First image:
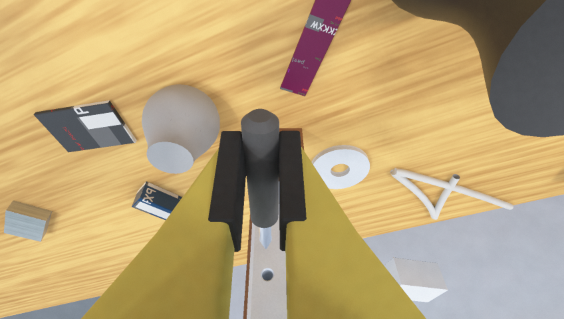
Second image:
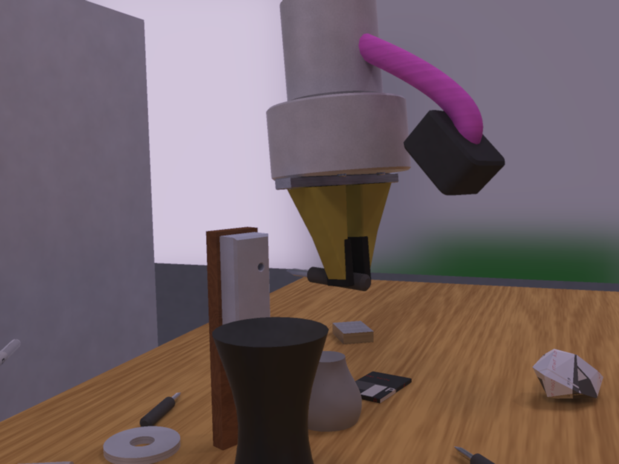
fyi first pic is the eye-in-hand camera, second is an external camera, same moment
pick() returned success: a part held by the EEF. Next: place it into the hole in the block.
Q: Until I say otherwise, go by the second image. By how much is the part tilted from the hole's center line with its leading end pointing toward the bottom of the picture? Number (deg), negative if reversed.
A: 0
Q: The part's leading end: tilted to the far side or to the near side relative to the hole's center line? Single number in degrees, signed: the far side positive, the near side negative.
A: 0
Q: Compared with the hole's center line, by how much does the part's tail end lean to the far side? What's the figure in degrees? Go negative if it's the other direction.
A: 0
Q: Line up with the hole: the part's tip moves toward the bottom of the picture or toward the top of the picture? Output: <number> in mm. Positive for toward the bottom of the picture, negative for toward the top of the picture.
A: 0.2
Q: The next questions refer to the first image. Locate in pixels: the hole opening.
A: x=267, y=274
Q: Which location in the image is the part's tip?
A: x=266, y=248
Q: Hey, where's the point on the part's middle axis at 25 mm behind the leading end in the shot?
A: x=264, y=211
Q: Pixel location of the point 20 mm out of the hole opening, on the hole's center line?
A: x=266, y=253
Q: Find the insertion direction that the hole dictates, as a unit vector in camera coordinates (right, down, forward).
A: [-0.01, 0.70, 0.71]
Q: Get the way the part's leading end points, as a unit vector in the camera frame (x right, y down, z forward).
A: [-0.01, 0.70, 0.71]
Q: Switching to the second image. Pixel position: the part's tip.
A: x=287, y=270
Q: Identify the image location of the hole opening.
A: x=261, y=267
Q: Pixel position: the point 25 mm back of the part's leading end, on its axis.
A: x=315, y=275
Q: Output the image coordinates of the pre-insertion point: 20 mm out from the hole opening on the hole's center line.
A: x=282, y=270
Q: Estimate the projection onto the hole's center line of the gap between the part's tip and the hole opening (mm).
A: 24.5
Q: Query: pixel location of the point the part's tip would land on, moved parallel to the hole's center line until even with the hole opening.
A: x=261, y=266
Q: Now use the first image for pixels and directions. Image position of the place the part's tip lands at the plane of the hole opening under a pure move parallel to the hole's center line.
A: x=267, y=275
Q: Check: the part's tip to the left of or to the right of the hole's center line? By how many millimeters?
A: 0.1 mm left
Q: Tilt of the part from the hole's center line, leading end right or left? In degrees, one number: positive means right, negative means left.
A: 0
